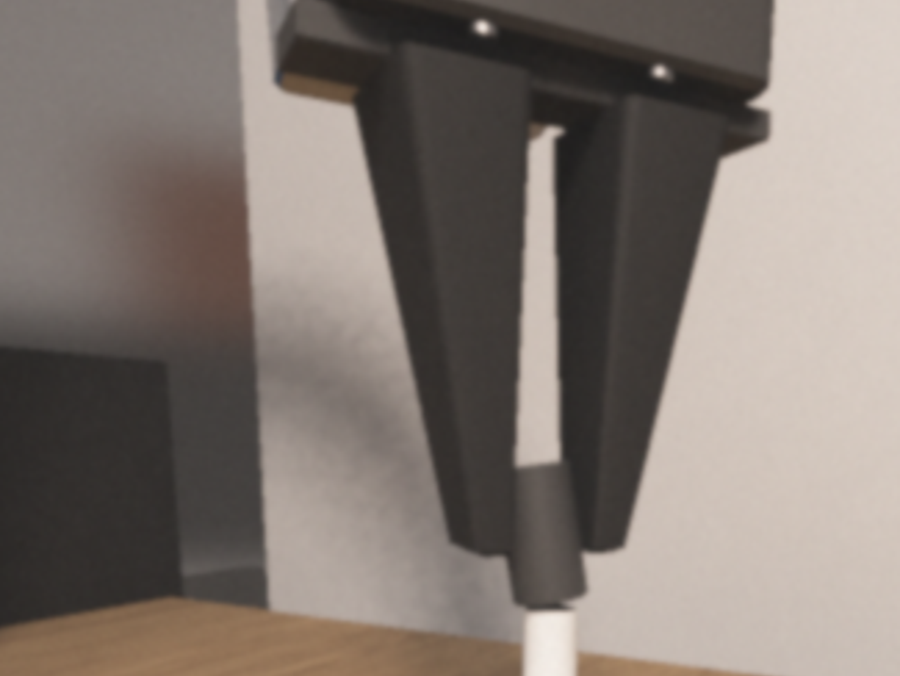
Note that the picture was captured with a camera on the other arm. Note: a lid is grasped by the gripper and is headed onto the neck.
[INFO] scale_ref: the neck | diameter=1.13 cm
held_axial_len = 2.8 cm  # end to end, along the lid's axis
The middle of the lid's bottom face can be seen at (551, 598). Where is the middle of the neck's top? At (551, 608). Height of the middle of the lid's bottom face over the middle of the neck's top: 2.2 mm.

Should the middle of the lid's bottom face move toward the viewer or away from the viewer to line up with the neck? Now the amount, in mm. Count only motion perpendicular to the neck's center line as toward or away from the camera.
Can't tell exactly from this view: somewhere between 9.0 mm toward and 4.0 mm away. I'd look again from closer, or from another side.

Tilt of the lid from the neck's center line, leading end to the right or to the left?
right

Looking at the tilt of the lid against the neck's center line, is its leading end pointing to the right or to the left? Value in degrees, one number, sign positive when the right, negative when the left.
10
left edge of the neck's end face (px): (524, 608)
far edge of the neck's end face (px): (551, 603)
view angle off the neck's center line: 79 deg
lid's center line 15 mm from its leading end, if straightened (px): (552, 526)
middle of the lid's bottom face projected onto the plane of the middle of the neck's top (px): (551, 608)
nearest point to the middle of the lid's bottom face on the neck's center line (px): (551, 598)
